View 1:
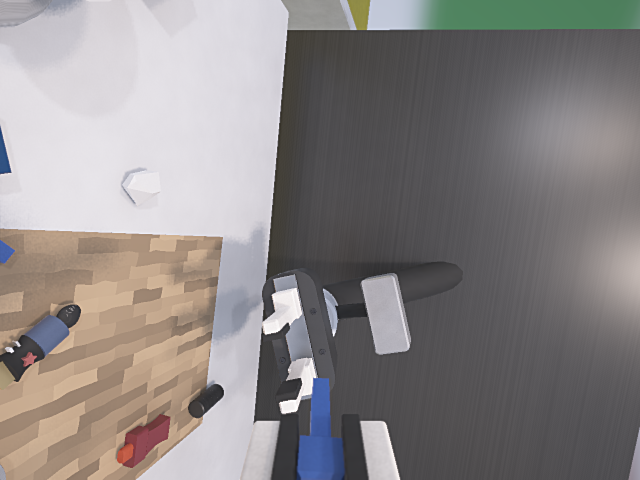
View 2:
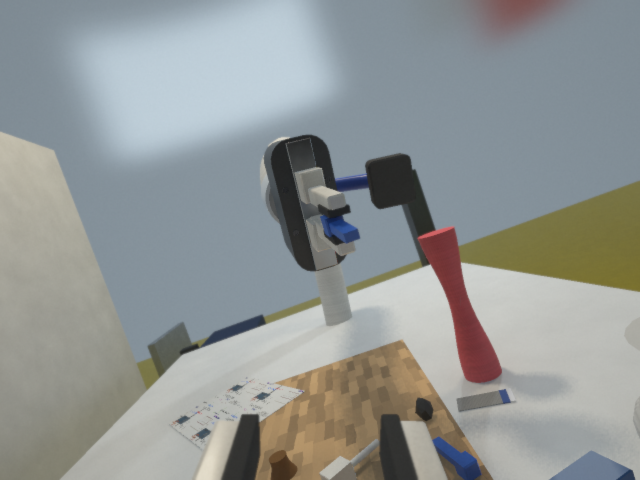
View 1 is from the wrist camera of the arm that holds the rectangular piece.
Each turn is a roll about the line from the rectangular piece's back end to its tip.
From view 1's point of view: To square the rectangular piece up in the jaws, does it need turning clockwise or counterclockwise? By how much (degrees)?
Counterclockwise, 4°

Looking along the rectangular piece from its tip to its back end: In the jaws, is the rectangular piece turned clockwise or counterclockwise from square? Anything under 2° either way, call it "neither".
Counterclockwise

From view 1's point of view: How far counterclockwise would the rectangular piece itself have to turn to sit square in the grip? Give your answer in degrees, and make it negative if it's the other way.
4

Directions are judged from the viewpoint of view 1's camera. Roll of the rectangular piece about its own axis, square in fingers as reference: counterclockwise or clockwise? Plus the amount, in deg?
Clockwise, 4°
